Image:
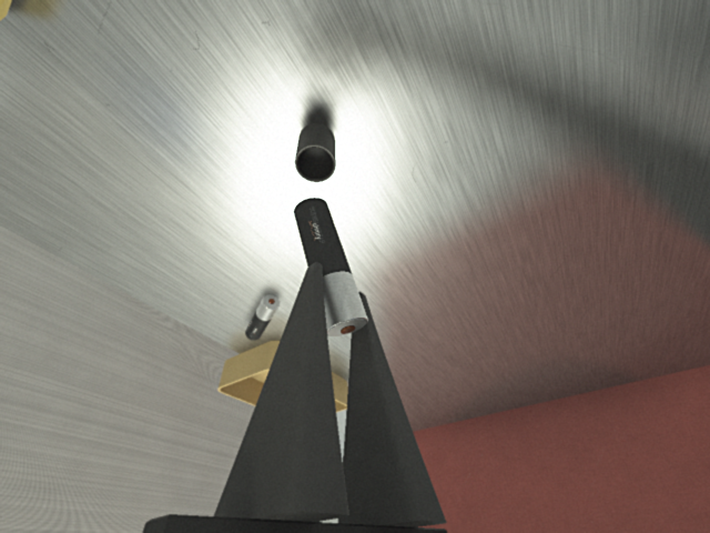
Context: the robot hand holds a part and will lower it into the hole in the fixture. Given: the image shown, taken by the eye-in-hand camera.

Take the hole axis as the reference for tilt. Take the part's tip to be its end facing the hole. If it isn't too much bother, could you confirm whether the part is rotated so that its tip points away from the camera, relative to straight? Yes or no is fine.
No

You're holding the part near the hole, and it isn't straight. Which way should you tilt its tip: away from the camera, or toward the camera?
away

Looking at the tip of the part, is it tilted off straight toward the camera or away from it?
Toward

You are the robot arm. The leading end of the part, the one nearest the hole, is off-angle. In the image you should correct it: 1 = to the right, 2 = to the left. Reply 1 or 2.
1

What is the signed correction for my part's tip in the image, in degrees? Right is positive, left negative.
17°
